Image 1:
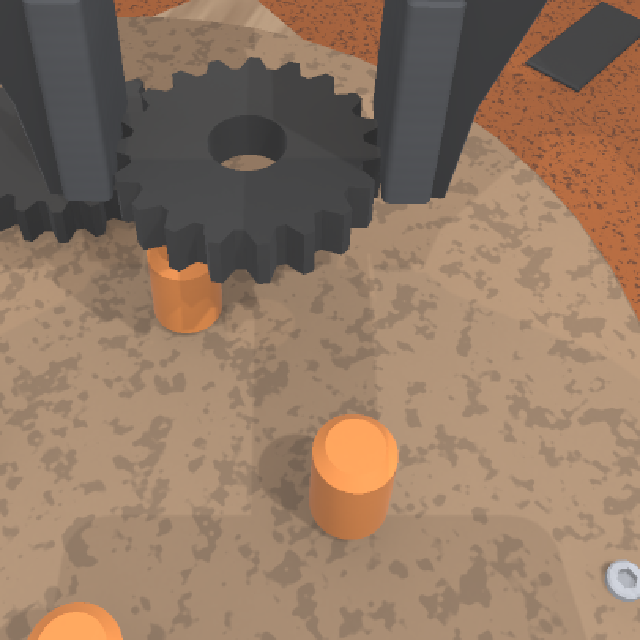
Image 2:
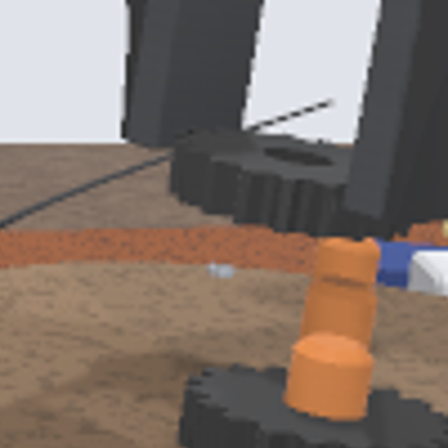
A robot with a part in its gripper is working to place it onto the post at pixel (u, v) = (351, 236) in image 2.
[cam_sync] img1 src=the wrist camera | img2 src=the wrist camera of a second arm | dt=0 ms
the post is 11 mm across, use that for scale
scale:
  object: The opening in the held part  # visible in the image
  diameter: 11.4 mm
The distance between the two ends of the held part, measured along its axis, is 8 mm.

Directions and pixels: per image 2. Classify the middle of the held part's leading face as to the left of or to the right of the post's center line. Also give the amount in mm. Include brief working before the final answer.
Leading end at (289, 208), post at (351, 236)
Gap along the axis ≈ 9.3 mm
Pushed straight on, it lands at (279, 266)
Its miss has a component of 65.5 px to the left
Scale that way ≈ 6.12 px/mm
Offset = 65.5 / 6.12 = 10.7 mm
So: Left, 10.7 mm
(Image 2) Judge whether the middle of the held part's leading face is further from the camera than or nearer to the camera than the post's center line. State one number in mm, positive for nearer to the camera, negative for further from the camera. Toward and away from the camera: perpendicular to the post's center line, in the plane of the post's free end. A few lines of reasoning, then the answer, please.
Image 2: leading end at (289, 208), post at (351, 236)
Image 1: leading end at (248, 181), post at (356, 446)
Let g be the gap along the axis, d the offset away from image 2's camera, and s the offset to the right in image 2
s ≈ -10.7 mm
In image 2 it looks 2.5 mm out along the axis: 0.98 g + 0.18 d = 2.5
In image 1 it looks -20.8 mm across the axis (right is positive): 0.74 d - 0.68 s = -20.8
Solving: g = 9.5 mm, d = -37.9 mm
So: 37.9
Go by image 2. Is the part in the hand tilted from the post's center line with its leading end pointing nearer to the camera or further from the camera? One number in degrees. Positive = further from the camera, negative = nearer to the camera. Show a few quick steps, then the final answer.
If it were straight, the part would be seen about 80° from end-on
It's seen about 78° from end-on
Its back end leans 80 - 78 = 2° nearer to the camera, so its leading end points further from the camera
So: 2
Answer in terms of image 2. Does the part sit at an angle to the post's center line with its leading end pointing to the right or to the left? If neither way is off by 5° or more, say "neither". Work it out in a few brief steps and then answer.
Leading end at (289, 208)
10 mm back along its center line: (300, 144)
If it were straight, that would be at (301, 143)
The difference has a component of 0.4 px to the left
At about 6.6 px/mm, that's 0.4 / 6.6 = 0.1 mm
Its back end leans asin(0.1 / 10) = 1° that way, so its leading end points to the right
So: neither
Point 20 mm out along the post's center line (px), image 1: (368, 359)
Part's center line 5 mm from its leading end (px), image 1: (247, 157)
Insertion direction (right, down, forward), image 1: [-0.01, 0.70, 0.72]
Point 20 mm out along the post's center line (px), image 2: (373, 121)
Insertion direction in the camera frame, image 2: [-0.17, 0.94, 0.28]
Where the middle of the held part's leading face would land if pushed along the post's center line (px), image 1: (249, 223)
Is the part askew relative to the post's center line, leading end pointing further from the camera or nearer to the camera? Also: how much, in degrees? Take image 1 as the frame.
Nearer, 2°
